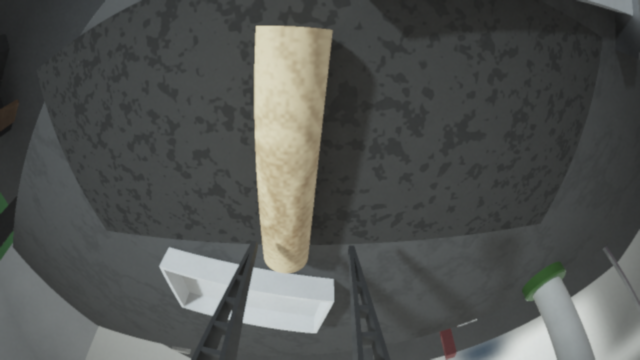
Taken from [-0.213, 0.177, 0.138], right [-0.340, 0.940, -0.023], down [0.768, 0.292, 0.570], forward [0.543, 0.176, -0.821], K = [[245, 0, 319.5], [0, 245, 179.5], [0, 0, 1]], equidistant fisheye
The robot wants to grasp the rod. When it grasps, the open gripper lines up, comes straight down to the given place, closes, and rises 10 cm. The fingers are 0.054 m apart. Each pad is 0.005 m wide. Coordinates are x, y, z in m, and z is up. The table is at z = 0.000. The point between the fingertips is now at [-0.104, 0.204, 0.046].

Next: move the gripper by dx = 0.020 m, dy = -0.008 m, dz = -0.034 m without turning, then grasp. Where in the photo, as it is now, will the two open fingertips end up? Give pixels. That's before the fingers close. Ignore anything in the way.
[252, 222] and [324, 225]

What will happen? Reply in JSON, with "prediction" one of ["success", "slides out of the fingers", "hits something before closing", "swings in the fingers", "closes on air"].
{"prediction": "success"}
